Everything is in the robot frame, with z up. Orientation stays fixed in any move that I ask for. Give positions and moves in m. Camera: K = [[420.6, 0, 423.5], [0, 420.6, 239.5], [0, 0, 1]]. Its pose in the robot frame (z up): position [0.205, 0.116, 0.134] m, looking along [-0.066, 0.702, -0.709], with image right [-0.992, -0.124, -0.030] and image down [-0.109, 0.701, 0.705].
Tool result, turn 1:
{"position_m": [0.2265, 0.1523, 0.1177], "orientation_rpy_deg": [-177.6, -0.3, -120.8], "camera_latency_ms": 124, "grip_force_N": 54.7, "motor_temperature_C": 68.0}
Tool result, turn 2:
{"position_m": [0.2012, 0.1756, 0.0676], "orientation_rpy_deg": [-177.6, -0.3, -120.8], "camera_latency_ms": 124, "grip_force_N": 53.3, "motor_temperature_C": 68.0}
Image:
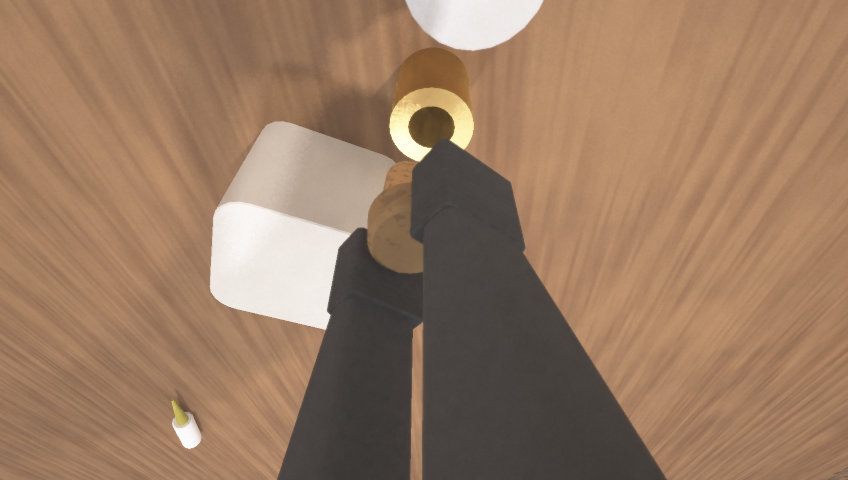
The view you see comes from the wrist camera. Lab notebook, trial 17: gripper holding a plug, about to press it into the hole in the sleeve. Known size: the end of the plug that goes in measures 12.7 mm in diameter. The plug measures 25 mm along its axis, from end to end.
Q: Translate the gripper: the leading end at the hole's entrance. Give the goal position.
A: [0.1955, 0.1750, 0.0435]
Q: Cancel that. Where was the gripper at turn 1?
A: [0.2265, 0.1523, 0.1177]
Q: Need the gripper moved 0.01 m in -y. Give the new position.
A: [0.2012, 0.1656, 0.0676]
